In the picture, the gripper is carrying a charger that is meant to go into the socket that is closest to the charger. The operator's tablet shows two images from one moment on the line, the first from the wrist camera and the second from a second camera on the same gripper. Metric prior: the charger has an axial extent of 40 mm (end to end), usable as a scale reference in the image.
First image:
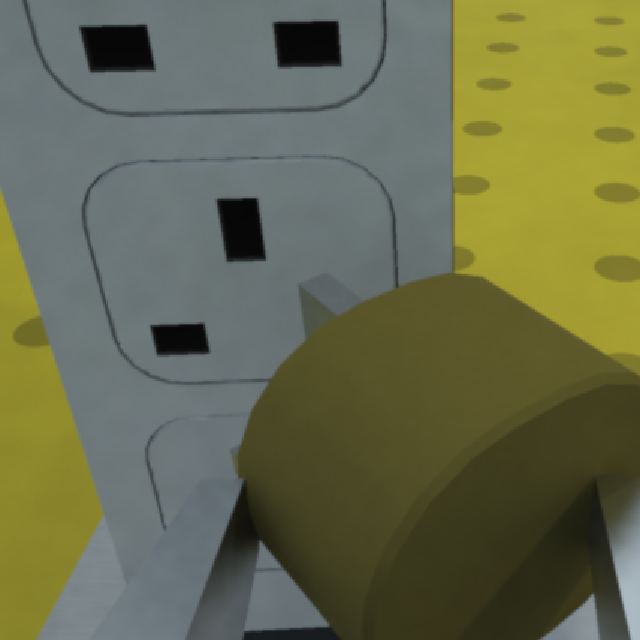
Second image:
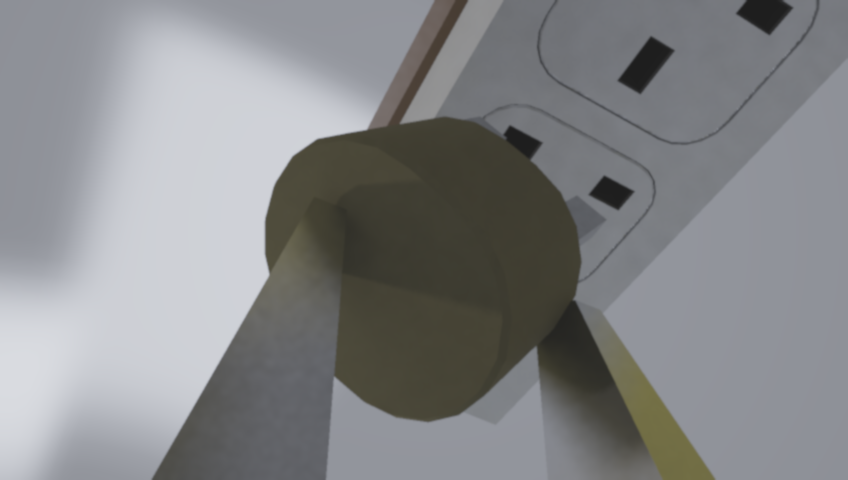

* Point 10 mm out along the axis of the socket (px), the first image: (240,319)
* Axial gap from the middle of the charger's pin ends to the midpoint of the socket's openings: 15.0 mm
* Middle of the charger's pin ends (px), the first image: (320,354)
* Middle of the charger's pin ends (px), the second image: (506,215)
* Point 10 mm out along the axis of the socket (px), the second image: (544,232)

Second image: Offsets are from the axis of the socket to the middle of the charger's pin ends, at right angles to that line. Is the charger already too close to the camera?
Yes

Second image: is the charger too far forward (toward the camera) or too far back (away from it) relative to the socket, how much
too far forward, 8.4 mm
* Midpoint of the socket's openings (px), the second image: (539,204)

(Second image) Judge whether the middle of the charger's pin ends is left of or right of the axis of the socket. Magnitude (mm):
6.3 mm left

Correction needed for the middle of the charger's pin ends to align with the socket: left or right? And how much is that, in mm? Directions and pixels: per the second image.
6.3 mm right
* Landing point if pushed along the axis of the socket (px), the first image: (325,291)
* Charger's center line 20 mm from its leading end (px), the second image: (450,243)

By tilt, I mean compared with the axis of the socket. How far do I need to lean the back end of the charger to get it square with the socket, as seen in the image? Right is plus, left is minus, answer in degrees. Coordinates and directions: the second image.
26°

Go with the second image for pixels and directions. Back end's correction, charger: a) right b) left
a
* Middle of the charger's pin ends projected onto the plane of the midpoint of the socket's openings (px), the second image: (502,174)

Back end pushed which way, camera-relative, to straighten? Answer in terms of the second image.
Away from the camera.

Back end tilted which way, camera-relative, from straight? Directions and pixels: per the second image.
Toward the camera.
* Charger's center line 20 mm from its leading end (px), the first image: (413,436)
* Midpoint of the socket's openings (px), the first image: (249,279)

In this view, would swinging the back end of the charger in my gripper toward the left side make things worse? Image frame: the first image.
No

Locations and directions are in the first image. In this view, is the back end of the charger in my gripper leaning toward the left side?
No
